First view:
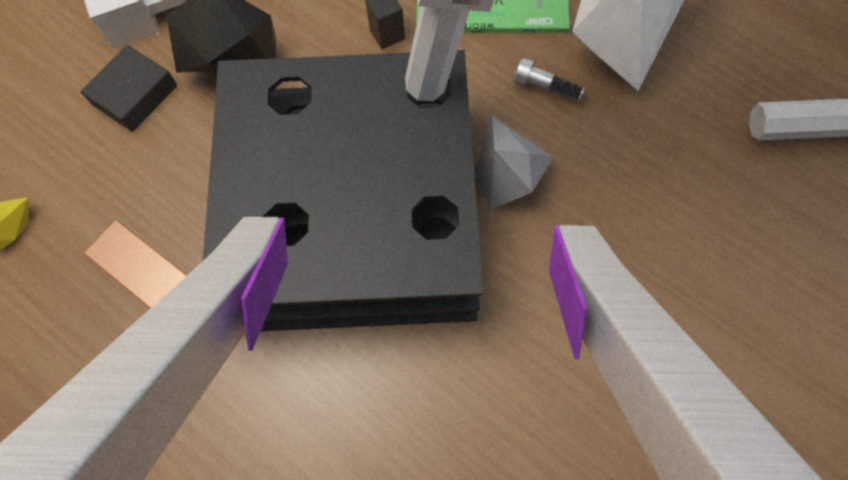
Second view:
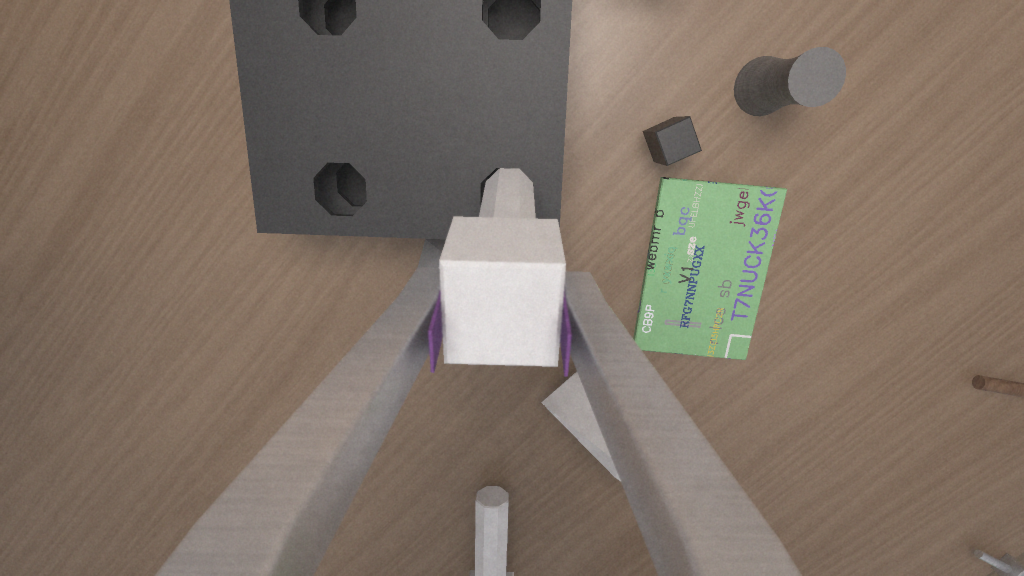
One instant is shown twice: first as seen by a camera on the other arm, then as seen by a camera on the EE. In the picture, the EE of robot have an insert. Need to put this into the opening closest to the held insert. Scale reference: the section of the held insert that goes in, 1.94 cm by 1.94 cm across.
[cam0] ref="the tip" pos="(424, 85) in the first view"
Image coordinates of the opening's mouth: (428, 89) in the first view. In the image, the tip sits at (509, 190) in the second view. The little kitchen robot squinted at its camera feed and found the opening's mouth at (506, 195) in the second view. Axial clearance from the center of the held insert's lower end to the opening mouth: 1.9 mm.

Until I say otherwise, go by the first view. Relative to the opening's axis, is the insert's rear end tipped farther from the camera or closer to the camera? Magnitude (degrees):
1.6 degrees farther

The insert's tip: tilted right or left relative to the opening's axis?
left

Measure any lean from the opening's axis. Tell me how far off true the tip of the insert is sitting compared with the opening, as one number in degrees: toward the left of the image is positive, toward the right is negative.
10.5°

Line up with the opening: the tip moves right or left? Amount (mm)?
2.0 mm right
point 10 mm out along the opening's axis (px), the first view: (428, 77)
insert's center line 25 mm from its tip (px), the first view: (432, 54)
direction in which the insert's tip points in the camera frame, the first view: [-0.17, 0.38, 0.91]
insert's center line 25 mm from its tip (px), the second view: (508, 211)
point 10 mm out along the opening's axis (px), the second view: (505, 198)
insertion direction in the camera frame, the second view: [0.04, -0.30, 0.95]
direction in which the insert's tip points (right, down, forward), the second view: [0.01, -0.47, 0.88]
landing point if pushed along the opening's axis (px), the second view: (509, 190)
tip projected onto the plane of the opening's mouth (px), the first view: (424, 87)
